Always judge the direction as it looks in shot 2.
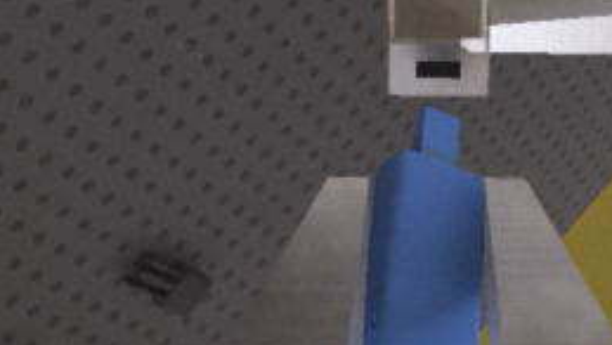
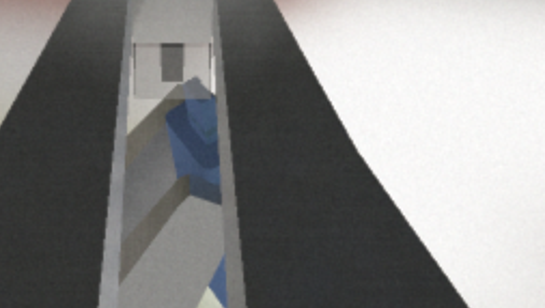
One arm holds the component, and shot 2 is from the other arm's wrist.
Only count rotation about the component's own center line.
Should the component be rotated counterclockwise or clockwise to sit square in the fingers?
Clockwise
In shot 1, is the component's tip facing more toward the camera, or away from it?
Away
